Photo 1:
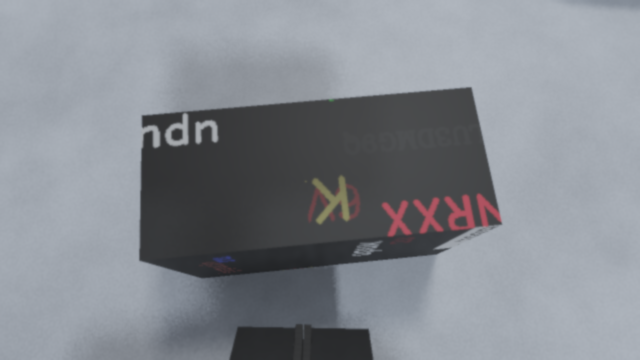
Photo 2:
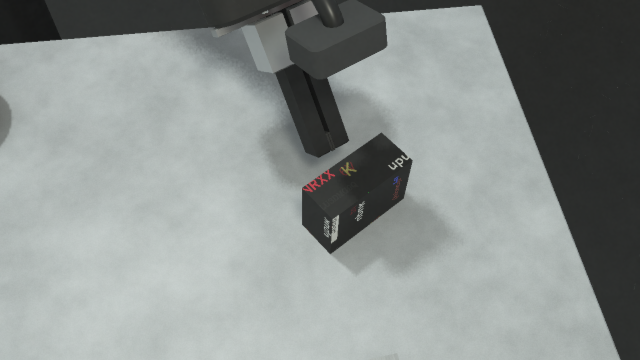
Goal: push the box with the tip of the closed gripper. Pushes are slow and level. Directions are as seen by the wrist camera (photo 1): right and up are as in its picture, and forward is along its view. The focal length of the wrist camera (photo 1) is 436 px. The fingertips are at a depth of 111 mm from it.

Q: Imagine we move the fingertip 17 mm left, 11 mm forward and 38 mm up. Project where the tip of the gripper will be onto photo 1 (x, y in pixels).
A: (243, 206)

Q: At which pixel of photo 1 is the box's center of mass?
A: (315, 197)

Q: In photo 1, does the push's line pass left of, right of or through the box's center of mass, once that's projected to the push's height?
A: Left of it

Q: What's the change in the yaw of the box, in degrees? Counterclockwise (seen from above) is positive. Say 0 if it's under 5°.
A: -23

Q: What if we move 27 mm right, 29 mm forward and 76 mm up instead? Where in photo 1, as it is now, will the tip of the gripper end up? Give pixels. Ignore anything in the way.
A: (390, 85)
